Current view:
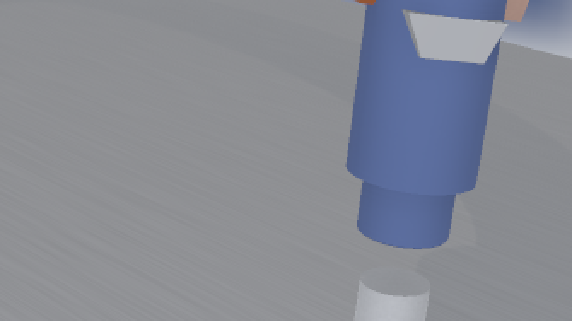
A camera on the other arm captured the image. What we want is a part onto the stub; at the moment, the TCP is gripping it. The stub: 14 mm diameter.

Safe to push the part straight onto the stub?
Yes. It's lined up and straight, so push it straight on.
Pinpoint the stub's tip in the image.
(395, 281)
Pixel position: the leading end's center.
(402, 231)
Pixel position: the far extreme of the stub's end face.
(397, 268)
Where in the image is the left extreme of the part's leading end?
(356, 224)
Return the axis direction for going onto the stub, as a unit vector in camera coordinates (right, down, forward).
[-0.16, 0.95, 0.27]
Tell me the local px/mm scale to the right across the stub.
5.1
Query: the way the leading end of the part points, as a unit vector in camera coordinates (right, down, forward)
[-0.16, 0.95, 0.27]
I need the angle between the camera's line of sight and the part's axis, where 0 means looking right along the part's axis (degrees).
70 degrees
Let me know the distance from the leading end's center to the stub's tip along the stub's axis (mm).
10.6 mm
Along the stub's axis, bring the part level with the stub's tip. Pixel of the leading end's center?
(395, 281)
